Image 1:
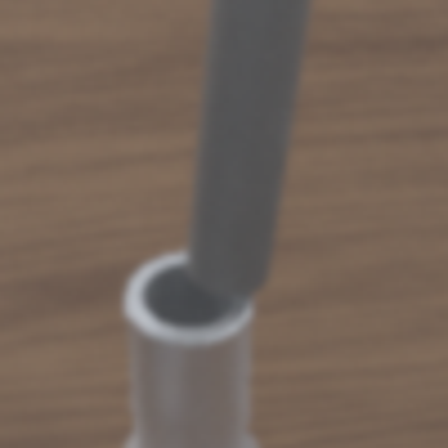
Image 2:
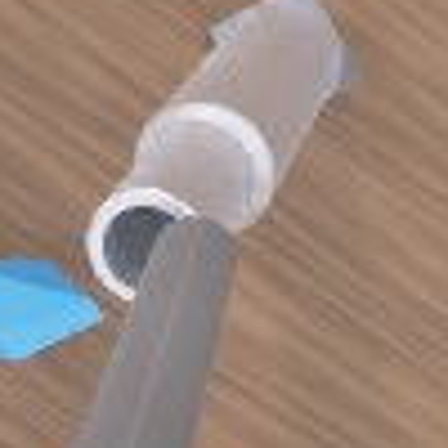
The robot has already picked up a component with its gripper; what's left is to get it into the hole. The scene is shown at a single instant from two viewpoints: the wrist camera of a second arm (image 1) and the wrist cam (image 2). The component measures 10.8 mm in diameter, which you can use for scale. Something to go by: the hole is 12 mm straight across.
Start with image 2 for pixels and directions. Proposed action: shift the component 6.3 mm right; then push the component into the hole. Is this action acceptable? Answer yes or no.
No. That move goes the wrong way. Tilt the component's tail end 6° left, pivoting on its leading end. Shift the component 6.3 mm left. Then guide it straight in.
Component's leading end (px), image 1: (227, 268)
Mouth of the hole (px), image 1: (189, 294)
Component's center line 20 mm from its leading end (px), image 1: (244, 136)
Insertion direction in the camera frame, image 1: [-0.01, 0.64, 0.77]
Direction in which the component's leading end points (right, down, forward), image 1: [-0.09, 0.69, 0.72]
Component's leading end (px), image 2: (195, 256)
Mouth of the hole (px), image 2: (148, 250)
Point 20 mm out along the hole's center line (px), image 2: (107, 308)
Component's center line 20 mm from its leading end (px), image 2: (177, 315)
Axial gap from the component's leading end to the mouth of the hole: 0.7 mm
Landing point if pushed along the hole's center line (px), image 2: (196, 254)
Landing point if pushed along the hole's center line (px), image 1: (227, 272)
